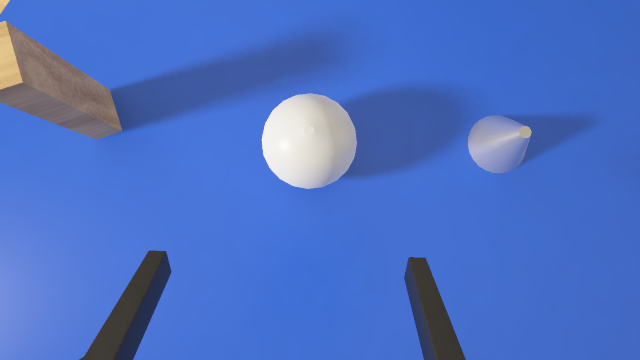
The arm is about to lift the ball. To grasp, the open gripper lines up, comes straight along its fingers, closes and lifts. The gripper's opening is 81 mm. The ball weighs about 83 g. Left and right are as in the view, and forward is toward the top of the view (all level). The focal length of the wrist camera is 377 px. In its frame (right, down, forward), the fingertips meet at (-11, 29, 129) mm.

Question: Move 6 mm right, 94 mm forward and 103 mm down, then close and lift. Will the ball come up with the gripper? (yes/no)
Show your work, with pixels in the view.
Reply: Open fingertips: (245, 96) and (371, 100)
Their height above the table: 50 mm
Way in: clear.
The fingers overlap it by 21 mm from their tips.
They meet a corner or a slope.
That's too steep for friction to hold.
Answer: no
